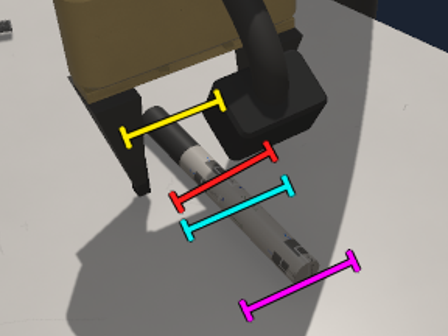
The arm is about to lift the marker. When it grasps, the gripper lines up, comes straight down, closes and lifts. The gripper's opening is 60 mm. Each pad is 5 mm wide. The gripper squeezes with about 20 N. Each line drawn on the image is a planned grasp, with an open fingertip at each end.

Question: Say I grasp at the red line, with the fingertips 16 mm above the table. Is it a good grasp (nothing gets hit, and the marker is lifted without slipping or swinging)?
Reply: No.
